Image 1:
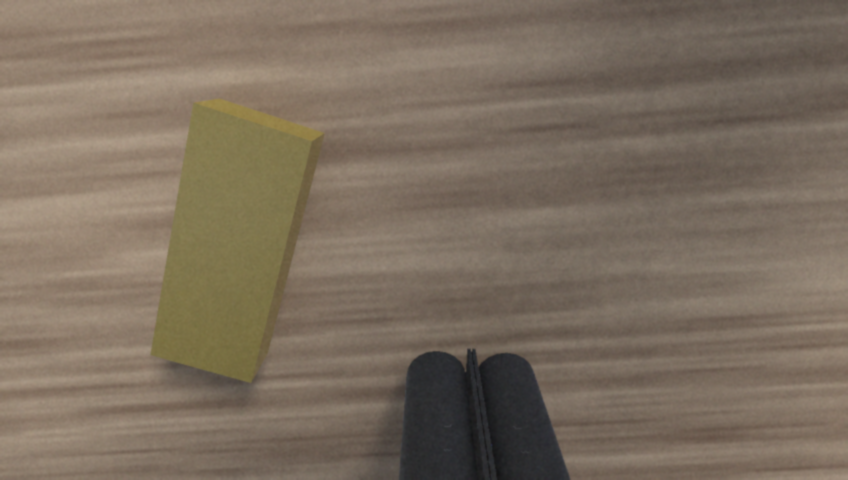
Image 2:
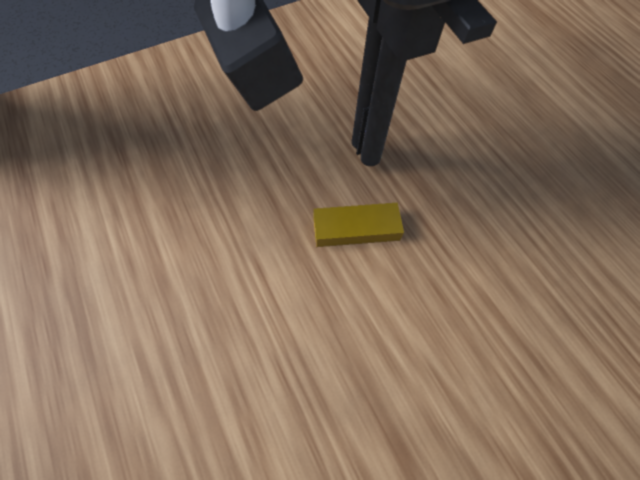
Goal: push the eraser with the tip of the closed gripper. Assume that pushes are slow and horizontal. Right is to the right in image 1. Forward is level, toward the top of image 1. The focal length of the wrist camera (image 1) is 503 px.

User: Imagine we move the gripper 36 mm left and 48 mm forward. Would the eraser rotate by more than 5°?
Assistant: Yes
